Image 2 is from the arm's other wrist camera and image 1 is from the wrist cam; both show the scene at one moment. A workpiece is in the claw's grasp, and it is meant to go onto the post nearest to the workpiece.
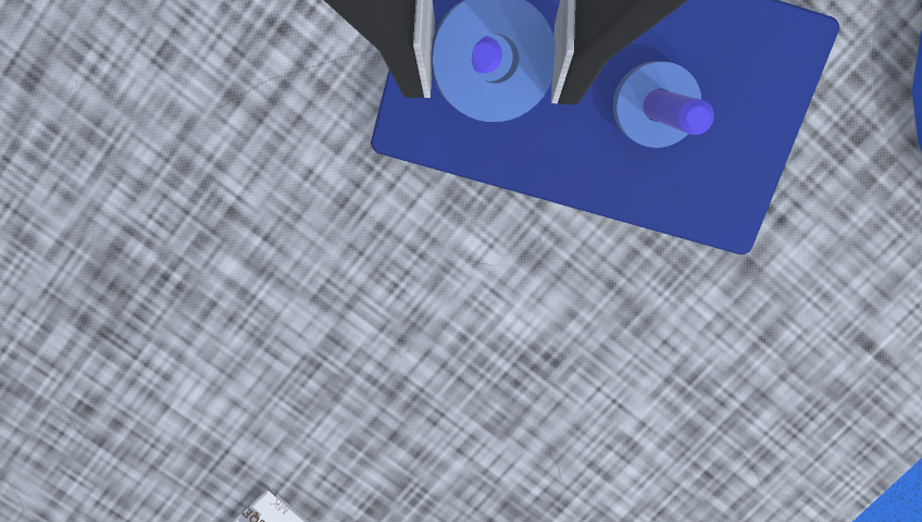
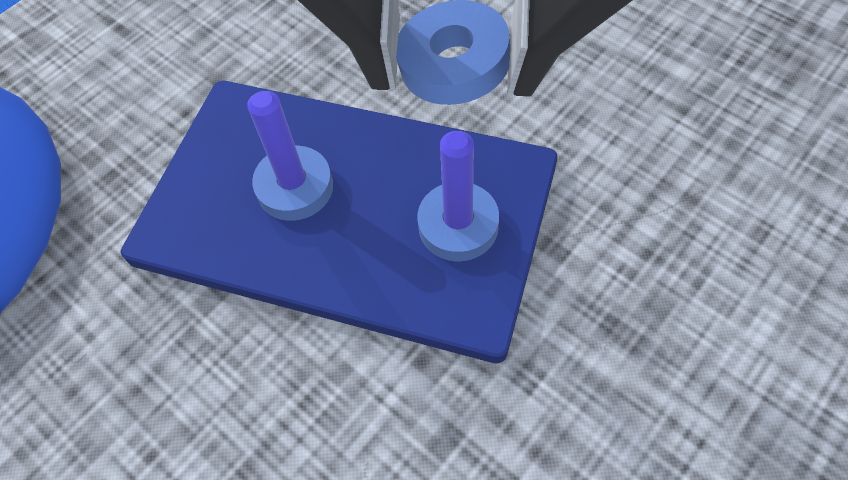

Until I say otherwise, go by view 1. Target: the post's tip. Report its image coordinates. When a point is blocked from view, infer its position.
x=484, y=54
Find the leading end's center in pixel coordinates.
x=489, y=57
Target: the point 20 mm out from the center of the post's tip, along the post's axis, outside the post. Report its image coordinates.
x=488, y=56
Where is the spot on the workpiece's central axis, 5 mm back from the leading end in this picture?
x=494, y=58
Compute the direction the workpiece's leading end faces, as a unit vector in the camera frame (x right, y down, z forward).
[-0.13, -0.28, 0.95]
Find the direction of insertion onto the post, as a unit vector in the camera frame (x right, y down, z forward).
[-0.01, -0.27, 0.96]
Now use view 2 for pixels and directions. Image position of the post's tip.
x=456, y=140
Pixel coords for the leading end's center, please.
x=455, y=62
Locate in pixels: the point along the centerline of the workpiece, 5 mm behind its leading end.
x=452, y=44
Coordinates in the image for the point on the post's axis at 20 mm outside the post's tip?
x=455, y=84
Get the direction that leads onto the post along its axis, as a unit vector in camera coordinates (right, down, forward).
[0.05, 0.49, 0.87]
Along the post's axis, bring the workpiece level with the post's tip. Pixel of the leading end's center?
x=456, y=140
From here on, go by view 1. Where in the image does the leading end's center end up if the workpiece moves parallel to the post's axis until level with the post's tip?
x=484, y=54
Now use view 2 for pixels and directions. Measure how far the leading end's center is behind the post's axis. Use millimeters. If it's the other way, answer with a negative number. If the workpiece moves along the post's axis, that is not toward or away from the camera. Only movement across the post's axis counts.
0
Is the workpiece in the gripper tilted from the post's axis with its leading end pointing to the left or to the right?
right
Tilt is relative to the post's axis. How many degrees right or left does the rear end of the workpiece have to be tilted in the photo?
7.1° right.
